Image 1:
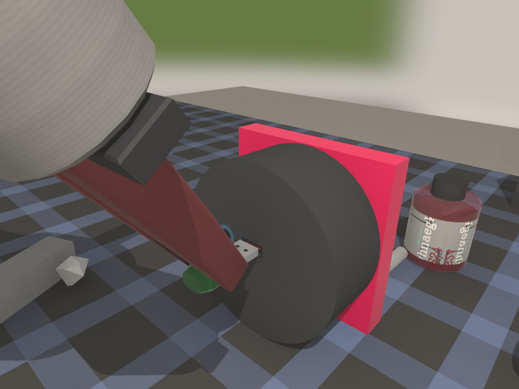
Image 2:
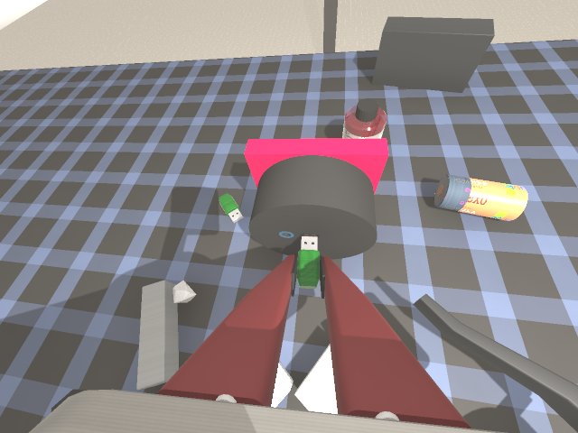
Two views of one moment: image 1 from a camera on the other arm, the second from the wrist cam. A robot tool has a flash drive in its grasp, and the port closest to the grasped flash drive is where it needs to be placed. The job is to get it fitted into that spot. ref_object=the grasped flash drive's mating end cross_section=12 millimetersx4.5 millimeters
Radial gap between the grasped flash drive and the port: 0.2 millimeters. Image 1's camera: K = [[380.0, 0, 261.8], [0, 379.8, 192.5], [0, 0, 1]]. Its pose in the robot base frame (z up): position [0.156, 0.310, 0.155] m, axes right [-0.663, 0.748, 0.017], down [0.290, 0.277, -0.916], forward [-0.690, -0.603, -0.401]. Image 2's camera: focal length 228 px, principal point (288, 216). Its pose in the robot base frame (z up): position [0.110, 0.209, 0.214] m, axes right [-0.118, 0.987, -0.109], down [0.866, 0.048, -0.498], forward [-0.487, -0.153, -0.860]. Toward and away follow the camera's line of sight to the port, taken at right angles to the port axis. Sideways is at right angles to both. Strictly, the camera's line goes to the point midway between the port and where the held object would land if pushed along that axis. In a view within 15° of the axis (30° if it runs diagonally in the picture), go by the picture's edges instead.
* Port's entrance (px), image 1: (251, 247)
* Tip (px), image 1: (249, 247)
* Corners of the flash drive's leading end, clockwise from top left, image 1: (240, 239), (258, 248), (258, 255), (240, 246)
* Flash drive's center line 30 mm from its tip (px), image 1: (204, 274)
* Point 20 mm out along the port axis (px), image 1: (222, 264)
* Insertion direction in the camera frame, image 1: [0.66, -0.29, 0.69]
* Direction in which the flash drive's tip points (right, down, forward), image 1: [0.63, -0.30, 0.72]
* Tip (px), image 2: (309, 237)
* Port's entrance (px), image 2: (310, 236)
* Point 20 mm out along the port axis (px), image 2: (308, 260)
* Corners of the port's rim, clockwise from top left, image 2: (301, 234), (318, 235), (318, 238), (302, 237)
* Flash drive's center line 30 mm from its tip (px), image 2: (308, 276)
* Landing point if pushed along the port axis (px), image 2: (309, 235)
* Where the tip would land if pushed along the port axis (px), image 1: (251, 246)

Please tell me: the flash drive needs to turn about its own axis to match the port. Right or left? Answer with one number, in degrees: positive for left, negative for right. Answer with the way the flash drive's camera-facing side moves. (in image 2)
2.5

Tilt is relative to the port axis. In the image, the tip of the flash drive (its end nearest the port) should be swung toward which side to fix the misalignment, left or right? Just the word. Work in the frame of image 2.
right

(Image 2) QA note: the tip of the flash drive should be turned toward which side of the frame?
Right

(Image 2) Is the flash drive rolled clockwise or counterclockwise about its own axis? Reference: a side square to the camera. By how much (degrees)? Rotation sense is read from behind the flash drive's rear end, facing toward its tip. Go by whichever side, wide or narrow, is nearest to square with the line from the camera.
Unclear from this view: somewhere between 17.0° clockwise and 14.0° counterclockwise. A closer look or another angle would help.
